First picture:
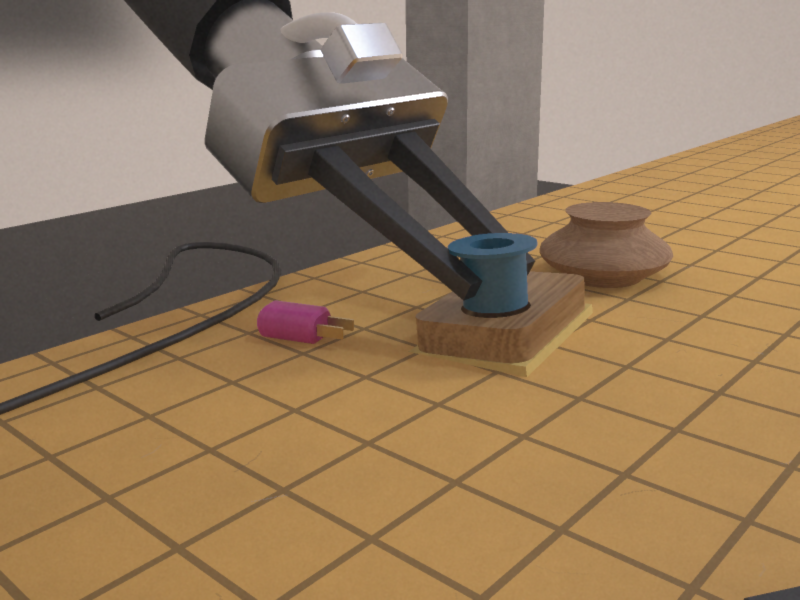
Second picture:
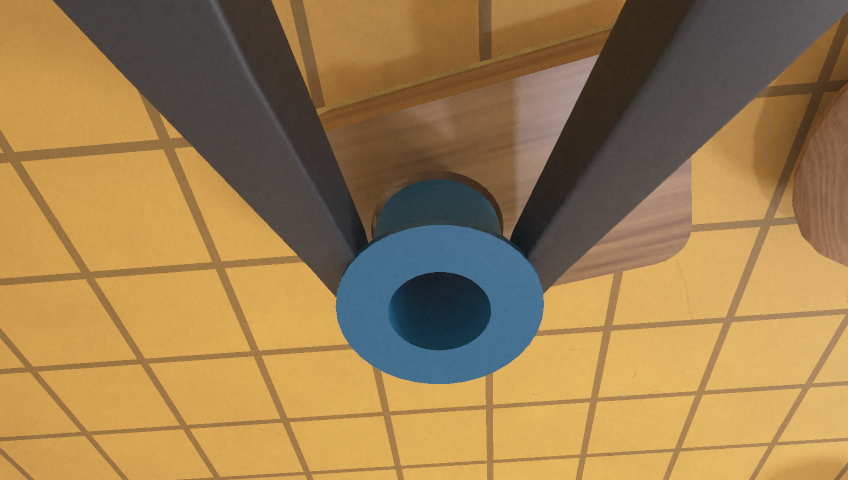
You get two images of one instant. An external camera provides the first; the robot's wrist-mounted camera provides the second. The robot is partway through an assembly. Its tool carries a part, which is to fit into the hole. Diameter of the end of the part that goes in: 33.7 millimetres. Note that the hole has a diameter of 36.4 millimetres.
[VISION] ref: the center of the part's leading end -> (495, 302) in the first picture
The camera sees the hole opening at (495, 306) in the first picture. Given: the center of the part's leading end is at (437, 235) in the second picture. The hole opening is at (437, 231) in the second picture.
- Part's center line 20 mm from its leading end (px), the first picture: (493, 265)
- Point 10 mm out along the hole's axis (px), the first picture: (494, 288)
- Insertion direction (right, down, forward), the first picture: [0.09, 0.95, 0.29]
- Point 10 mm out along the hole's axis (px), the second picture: (437, 251)
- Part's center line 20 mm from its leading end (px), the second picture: (438, 280)
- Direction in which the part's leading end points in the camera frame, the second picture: [0.01, -0.55, 0.84]
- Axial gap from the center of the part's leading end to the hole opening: 2 mm
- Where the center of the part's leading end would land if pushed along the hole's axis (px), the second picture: (437, 231)
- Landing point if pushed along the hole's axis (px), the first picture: (495, 306)
